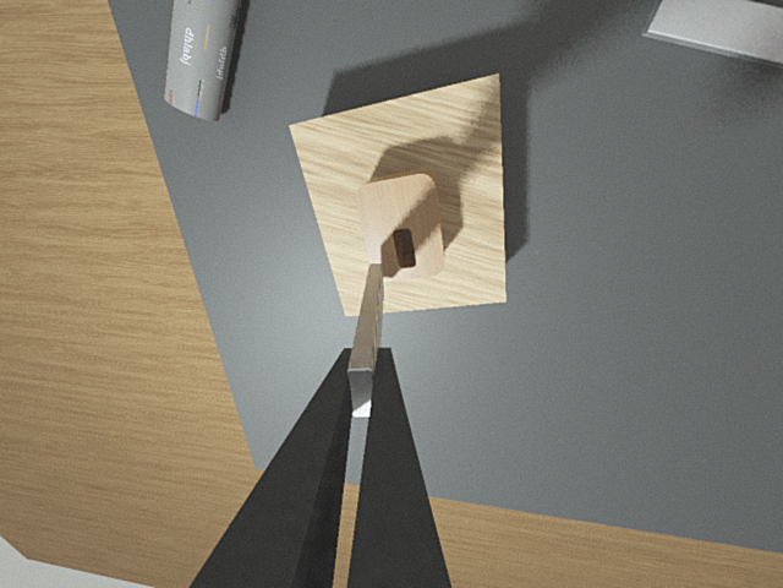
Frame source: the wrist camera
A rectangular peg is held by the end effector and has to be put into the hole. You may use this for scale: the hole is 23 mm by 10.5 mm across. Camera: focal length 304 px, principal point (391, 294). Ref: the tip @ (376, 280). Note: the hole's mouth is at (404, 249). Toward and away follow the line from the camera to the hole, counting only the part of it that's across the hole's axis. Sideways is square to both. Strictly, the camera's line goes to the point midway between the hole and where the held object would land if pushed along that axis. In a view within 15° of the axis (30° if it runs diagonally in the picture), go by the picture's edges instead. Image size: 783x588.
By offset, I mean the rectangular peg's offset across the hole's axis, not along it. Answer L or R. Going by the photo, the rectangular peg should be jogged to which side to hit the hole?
R
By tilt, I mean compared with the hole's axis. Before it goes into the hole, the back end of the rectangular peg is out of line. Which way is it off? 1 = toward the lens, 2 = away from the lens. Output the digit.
1
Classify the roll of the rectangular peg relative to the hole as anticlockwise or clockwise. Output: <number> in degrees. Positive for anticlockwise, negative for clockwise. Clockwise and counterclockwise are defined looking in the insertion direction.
-9
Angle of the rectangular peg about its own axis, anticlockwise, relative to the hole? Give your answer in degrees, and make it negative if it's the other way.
-9
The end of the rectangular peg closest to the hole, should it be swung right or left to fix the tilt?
It should be swung right.
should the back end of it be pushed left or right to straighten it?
left
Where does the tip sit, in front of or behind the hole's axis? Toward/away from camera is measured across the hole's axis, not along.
Behind
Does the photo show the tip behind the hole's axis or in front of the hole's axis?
Behind
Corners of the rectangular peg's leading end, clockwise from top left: (368, 263), (382, 263), (384, 295), (371, 296)
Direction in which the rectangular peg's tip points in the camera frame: [0.01, -0.46, 0.89]
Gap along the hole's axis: 10.8 mm
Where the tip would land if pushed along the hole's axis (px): (380, 272)
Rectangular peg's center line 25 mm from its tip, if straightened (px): (367, 301)
